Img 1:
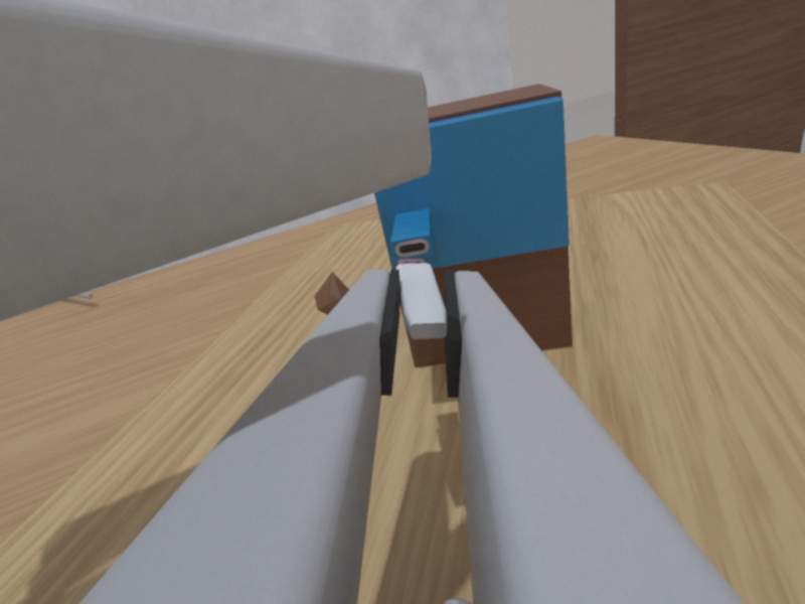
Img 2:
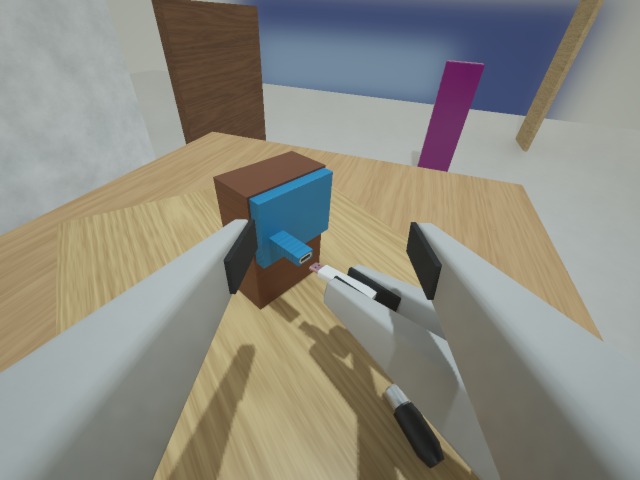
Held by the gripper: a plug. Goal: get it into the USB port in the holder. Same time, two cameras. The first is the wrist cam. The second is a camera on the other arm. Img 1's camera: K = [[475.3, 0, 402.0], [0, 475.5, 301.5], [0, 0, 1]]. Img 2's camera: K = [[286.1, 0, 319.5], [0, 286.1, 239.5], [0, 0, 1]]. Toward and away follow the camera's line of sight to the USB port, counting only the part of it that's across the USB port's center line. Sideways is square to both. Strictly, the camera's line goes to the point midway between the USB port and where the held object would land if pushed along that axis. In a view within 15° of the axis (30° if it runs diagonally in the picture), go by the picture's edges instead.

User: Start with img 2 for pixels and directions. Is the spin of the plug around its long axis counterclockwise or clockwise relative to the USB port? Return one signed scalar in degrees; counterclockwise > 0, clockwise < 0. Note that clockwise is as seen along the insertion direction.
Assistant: -11

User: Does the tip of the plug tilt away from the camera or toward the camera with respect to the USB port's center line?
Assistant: toward

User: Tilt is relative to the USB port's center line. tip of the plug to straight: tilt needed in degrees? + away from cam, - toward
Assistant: +5°

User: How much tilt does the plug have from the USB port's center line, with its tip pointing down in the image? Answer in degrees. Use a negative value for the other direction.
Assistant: 5

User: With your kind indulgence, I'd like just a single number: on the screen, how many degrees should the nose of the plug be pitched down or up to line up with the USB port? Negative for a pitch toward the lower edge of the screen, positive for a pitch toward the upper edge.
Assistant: +5°

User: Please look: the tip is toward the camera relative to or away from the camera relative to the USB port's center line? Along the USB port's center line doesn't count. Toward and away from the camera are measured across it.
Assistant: away

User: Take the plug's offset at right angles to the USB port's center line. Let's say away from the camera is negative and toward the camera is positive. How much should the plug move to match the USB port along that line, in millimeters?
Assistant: +1.3 mm
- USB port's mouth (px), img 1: (412, 248)
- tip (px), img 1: (411, 262)
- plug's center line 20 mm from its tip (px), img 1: (418, 289)
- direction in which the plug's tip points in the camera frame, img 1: [-0.08, -0.45, 0.89]
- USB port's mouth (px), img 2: (305, 257)
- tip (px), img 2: (312, 265)
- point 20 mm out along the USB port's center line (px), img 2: (329, 273)
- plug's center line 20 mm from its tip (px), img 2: (339, 280)
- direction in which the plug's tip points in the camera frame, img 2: [-0.81, -0.39, 0.43]
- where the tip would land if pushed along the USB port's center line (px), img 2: (305, 260)
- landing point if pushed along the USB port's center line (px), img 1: (411, 253)

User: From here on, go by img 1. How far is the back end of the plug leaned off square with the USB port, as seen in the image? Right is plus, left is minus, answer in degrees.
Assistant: 7°

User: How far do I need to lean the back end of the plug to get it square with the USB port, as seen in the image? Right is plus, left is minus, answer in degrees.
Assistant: -7°
